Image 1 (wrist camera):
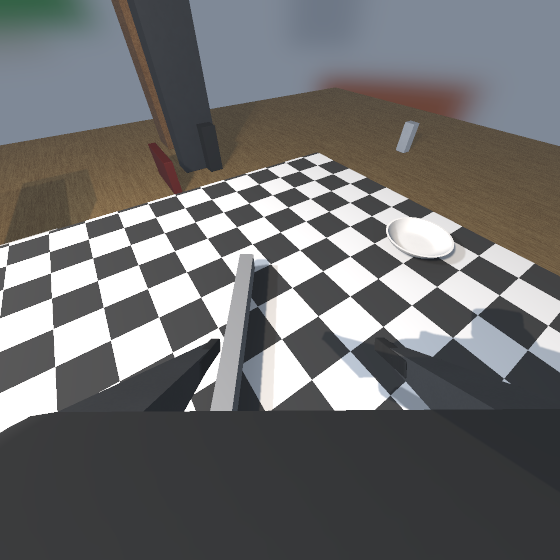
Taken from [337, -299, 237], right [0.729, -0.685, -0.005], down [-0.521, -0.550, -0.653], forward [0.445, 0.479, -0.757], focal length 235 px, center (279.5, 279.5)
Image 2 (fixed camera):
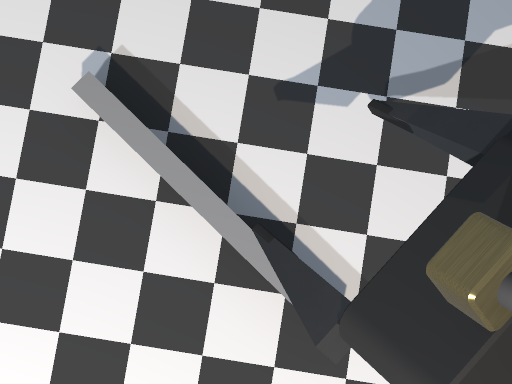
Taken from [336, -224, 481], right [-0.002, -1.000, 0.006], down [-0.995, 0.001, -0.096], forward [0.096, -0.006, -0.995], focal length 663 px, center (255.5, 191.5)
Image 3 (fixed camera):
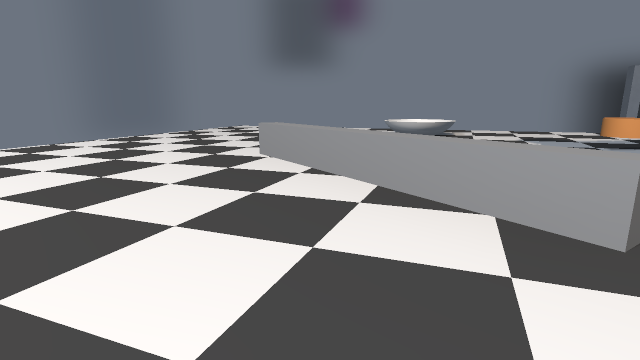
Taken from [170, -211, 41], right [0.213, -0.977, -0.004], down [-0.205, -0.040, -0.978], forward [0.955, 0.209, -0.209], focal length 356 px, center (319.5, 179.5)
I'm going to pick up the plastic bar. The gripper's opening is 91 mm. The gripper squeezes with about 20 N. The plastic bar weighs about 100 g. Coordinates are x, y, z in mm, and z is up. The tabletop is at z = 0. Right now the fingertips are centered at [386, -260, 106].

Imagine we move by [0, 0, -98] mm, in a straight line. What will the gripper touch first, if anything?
The plastic bar
